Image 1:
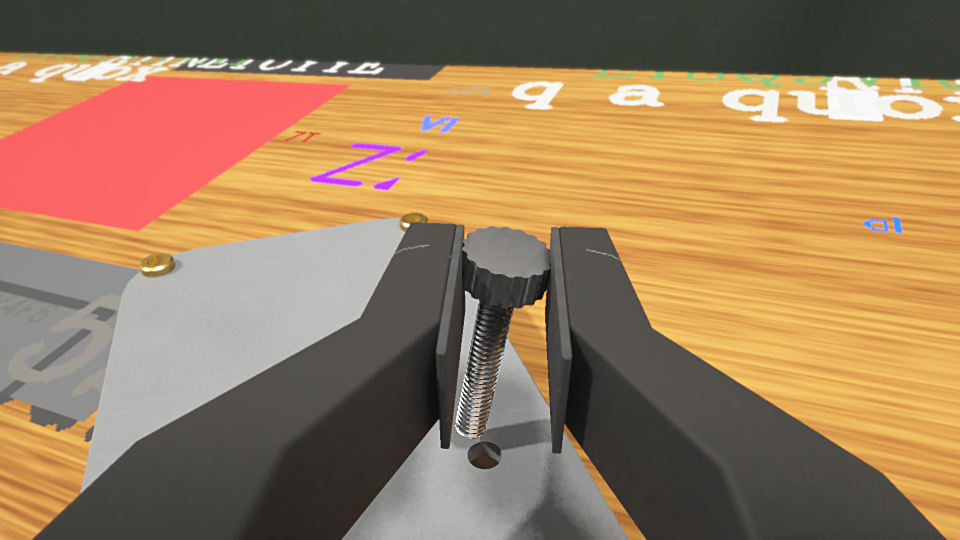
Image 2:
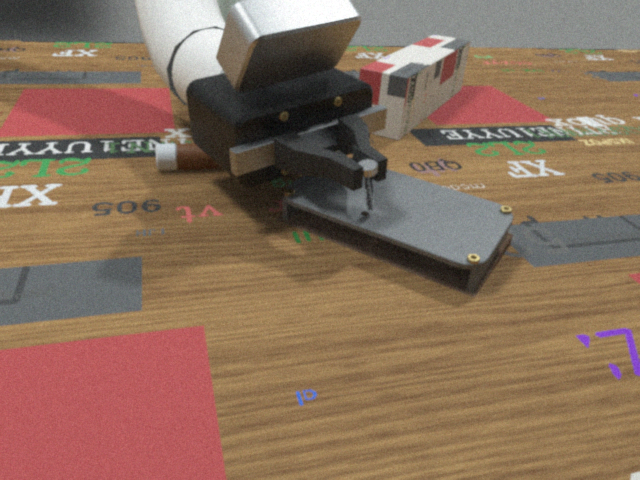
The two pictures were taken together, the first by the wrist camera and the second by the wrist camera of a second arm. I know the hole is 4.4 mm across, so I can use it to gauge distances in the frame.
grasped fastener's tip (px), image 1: [470, 427]
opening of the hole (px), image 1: [484, 455]
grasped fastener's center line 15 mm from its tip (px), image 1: [489, 337]
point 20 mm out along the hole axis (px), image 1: [485, 332]
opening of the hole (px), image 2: [365, 213]
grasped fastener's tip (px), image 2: [370, 208]
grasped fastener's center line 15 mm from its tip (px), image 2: [368, 184]
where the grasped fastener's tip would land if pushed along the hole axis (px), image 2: [370, 213]
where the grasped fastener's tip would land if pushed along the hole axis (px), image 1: [470, 444]
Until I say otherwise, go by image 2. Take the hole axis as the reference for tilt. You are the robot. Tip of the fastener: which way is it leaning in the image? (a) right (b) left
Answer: a
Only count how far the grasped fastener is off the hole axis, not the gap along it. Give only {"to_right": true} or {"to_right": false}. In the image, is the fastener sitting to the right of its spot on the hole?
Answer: {"to_right": true}
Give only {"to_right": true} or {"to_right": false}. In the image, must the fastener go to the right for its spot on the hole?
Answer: {"to_right": false}
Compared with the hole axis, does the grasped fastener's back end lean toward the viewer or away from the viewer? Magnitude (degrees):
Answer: 6 degrees toward
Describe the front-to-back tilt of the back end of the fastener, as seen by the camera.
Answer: Leaning toward the camera
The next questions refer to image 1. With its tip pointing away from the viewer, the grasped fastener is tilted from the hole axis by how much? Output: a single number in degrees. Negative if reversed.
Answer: 1
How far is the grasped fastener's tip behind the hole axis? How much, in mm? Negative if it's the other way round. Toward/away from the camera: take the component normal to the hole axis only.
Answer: 1.7
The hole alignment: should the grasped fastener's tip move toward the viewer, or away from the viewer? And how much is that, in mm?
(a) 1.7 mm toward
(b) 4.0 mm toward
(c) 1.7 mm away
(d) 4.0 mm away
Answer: a
